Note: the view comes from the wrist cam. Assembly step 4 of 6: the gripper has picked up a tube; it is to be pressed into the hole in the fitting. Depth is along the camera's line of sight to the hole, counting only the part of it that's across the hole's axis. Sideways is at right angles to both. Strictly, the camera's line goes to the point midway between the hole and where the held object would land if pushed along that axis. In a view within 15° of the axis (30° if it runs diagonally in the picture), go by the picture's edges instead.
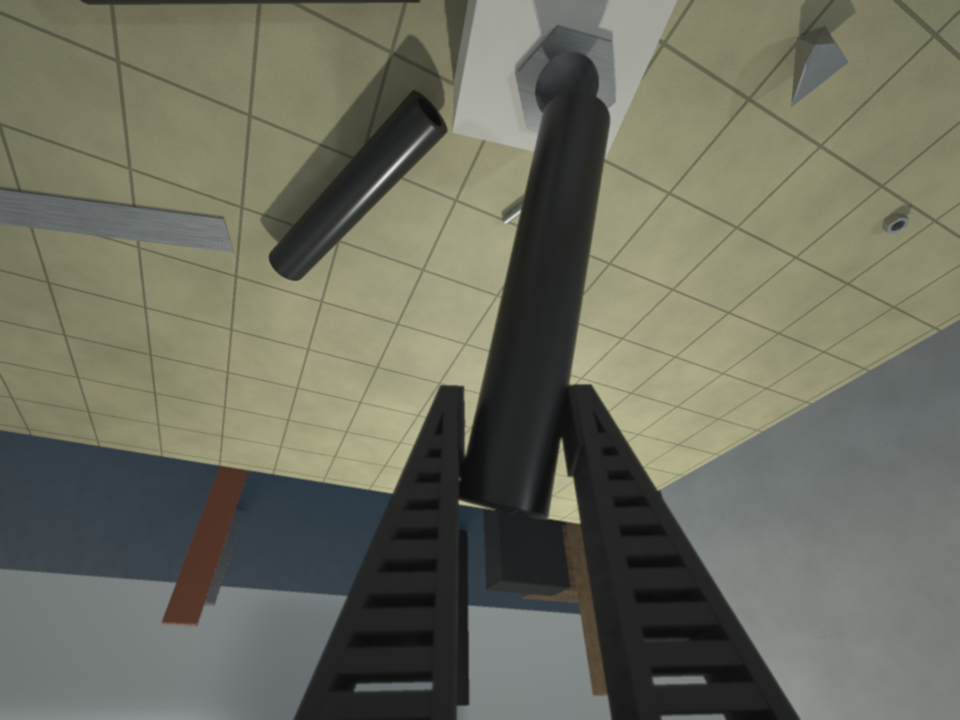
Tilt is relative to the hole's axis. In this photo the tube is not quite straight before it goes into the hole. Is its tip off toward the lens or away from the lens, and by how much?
Toward the lens, 11°
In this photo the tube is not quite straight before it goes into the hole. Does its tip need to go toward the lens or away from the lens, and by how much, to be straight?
Away from the lens, 11°
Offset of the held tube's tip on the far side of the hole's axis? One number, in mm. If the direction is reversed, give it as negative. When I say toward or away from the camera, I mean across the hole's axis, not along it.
2.1
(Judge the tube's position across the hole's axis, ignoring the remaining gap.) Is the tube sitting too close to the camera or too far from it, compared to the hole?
Too far
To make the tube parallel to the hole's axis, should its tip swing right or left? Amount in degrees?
Left, 22°
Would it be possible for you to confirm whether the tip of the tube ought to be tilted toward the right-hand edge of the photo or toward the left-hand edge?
It ought to be tilted toward the left-hand edge.
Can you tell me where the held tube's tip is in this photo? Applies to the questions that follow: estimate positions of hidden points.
(575, 122)
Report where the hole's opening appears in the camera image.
(566, 88)
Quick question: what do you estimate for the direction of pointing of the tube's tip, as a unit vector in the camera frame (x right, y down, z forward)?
[0.21, -0.92, 0.33]
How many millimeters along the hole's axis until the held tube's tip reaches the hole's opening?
20.5 mm
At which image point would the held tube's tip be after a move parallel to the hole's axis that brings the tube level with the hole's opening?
(565, 96)
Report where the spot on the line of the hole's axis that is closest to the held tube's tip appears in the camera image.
(576, 113)
